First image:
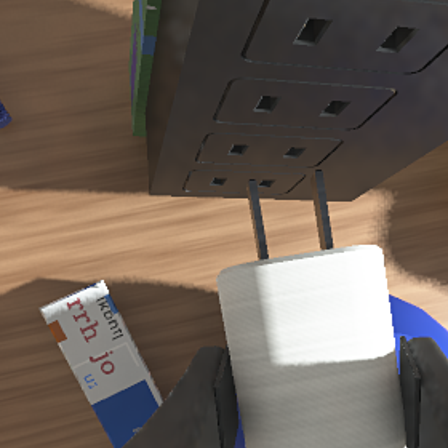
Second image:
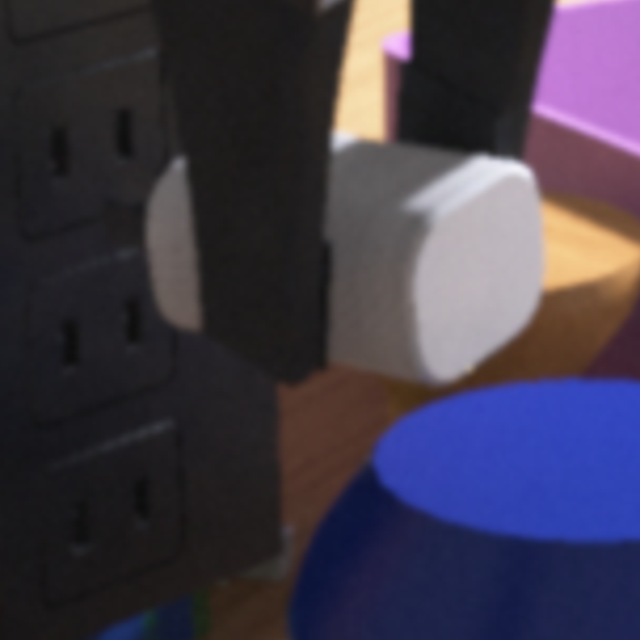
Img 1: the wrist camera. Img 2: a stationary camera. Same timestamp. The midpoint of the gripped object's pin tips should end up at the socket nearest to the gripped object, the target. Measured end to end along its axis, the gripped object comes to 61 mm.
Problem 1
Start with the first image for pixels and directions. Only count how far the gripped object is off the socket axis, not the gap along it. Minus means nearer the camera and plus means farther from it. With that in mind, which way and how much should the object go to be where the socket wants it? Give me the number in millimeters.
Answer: -5.9 mm

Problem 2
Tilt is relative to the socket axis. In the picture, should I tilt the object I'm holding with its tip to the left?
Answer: No

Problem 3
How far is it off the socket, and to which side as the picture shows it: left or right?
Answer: 3.6 mm to the left

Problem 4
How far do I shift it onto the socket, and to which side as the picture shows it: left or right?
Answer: 3.6 mm to the right

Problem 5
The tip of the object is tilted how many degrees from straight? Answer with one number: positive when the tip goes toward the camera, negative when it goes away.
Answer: +2°
